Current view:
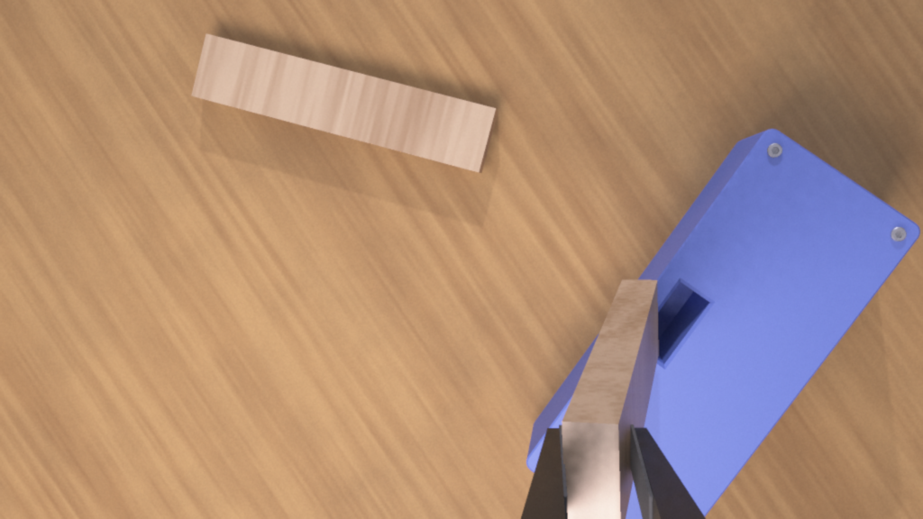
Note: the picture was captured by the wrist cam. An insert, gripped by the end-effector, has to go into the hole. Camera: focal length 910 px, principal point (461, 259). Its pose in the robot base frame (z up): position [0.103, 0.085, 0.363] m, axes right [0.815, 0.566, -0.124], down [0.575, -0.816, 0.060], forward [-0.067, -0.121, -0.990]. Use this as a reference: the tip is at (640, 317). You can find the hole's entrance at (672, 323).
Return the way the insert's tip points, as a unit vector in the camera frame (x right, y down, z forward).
[0.27, -0.22, 0.94]
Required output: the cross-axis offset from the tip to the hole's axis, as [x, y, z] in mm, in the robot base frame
[10.2, 3.4, 0.0]
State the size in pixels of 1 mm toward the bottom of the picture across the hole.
3.3
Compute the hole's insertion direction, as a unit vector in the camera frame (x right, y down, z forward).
[0.12, -0.06, 0.99]
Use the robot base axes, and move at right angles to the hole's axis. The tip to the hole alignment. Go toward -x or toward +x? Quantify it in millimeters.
+x, 10.2 mm
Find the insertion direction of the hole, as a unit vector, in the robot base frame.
[0.00, 0.00, -1.00]
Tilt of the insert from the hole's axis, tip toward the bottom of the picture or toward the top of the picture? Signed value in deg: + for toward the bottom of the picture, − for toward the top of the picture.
-9.1
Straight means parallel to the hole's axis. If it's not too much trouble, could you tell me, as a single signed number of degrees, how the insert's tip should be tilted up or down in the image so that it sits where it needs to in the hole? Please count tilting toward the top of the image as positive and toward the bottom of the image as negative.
-9.1°
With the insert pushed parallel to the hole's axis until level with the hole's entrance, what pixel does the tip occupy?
(637, 313)
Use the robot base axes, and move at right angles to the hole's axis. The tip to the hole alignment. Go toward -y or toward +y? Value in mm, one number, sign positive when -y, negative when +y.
-3.4
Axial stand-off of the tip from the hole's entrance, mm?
Unclear from nearly end-on: probably 0 to 29 mm. A side view would help.
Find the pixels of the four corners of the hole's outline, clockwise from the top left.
(680, 282), (710, 302), (664, 365), (635, 344)
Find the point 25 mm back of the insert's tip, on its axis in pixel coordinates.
(632, 343)
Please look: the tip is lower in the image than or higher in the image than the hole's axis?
higher
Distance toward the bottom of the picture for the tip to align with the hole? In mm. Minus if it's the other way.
3.0
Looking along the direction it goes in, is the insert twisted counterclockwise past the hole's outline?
Yes.
